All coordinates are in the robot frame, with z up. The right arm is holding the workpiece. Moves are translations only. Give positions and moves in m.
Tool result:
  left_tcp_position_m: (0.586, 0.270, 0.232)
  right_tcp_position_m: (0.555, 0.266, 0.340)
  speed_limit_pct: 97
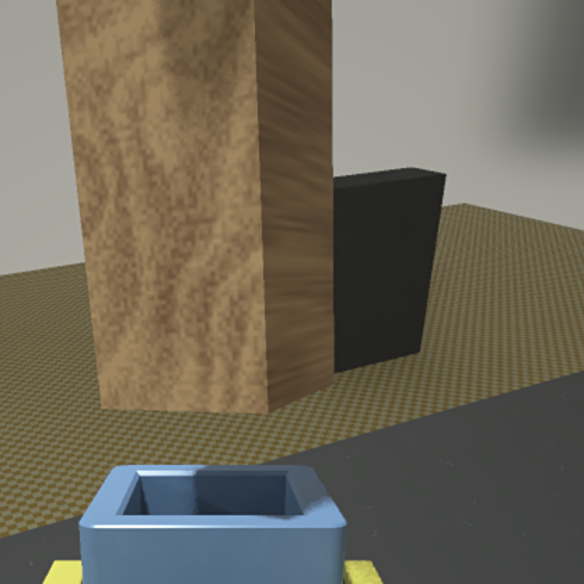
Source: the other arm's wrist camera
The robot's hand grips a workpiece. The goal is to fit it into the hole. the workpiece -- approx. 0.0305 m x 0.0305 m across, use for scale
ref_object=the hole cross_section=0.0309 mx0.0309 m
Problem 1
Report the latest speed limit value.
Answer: 97%
